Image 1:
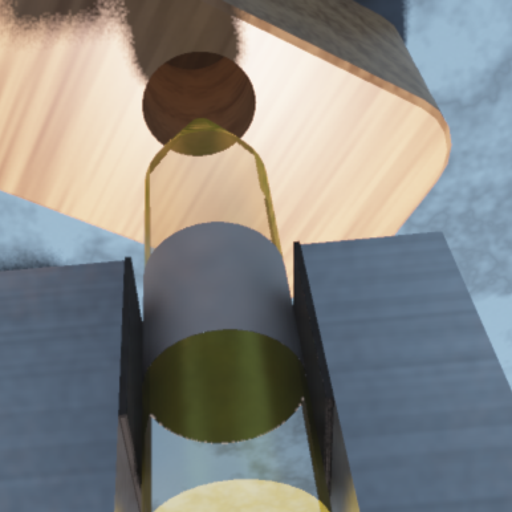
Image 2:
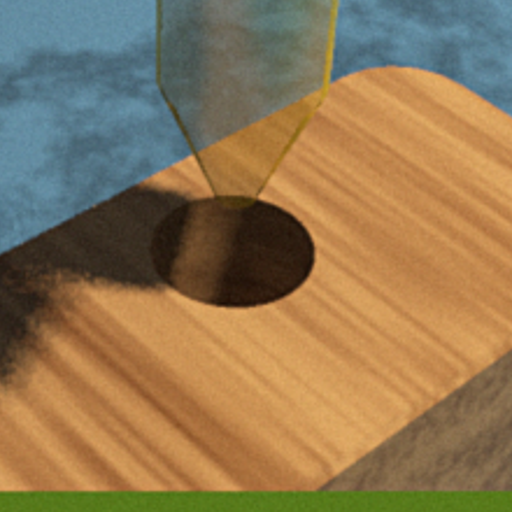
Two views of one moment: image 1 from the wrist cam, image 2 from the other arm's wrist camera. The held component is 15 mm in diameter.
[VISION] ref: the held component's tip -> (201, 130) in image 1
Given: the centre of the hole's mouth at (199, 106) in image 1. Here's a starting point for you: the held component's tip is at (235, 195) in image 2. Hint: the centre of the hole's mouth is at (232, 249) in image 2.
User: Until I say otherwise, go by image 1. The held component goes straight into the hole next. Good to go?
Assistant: Yes. It's lined up and straight, so guide it straight in.
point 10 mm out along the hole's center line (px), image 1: (202, 142)
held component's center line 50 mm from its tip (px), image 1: (226, 409)
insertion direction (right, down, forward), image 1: [-0.04, -0.66, 0.75]
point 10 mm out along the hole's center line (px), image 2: (237, 169)
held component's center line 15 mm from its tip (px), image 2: (243, 61)
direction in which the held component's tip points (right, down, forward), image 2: [-0.07, 0.71, 0.70]
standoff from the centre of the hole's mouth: 6.9 mm
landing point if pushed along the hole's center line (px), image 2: (232, 249)
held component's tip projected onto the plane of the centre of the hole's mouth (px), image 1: (199, 106)
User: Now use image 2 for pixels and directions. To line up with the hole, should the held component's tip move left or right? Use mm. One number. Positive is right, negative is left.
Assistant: 0.0
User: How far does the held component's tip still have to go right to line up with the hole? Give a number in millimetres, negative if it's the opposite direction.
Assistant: 0.0
